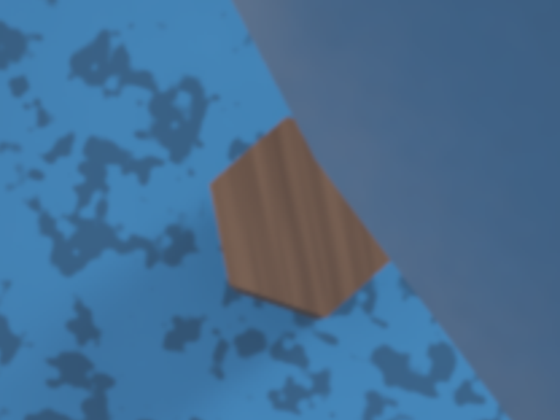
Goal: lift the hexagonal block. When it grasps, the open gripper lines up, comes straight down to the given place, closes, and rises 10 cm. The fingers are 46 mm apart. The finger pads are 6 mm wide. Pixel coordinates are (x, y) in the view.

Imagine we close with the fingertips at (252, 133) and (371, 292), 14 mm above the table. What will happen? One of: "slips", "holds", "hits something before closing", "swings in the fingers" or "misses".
holds
